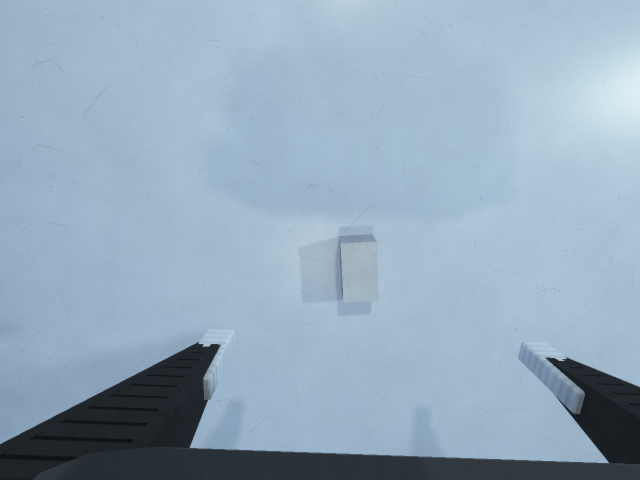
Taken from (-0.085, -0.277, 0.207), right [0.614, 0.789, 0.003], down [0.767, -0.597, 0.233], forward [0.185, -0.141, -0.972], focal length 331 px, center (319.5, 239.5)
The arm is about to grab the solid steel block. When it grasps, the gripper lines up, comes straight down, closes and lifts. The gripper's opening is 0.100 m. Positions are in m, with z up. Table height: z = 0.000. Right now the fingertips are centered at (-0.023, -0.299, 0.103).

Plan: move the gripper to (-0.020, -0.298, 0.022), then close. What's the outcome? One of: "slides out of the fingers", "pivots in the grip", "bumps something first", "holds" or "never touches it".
never touches it

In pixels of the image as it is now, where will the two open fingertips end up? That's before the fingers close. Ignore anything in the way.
(274, 270) and (443, 277)

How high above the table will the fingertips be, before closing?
0.022 m

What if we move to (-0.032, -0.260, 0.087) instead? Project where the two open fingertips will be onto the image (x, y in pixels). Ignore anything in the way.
(308, 240) and (572, 252)
